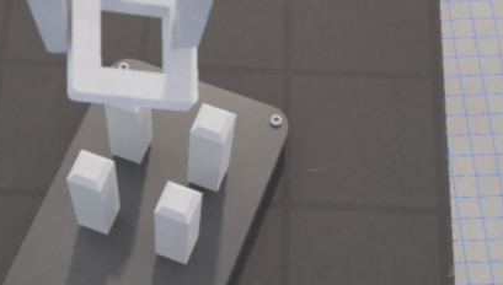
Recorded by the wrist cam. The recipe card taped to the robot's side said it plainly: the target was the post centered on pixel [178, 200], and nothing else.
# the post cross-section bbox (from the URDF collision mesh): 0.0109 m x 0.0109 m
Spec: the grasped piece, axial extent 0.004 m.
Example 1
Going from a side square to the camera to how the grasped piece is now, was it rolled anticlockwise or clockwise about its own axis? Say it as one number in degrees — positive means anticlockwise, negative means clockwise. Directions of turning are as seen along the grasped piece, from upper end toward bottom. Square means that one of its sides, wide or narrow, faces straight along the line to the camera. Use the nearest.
31

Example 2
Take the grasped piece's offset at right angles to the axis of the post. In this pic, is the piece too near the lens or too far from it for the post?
Too near

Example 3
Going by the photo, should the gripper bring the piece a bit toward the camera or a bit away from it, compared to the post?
A bit away from the camera, 8.0 mm.

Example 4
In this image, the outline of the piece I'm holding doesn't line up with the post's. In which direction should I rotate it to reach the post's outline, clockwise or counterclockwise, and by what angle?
Clockwise, 25°.

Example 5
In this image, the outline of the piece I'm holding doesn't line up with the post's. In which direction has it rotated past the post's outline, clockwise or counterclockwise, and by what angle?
Counterclockwise, 25°.

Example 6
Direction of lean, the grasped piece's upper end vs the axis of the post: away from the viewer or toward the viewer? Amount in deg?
Toward, 9 deg

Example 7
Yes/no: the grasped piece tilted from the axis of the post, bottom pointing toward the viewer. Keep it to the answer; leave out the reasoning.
No

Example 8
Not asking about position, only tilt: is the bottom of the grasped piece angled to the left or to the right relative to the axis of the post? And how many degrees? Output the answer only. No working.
Left, 18 deg

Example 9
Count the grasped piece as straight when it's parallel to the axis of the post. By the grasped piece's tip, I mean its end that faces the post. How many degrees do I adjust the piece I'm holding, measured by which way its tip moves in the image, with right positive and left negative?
18°
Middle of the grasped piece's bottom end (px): (129, 46)
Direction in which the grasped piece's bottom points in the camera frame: [-0.28, 0.15, 0.95]
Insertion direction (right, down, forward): [0.04, 0.31, 0.95]
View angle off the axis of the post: 24 deg
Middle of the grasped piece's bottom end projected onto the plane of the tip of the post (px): (142, 226)
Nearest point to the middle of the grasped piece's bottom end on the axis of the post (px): (184, 9)
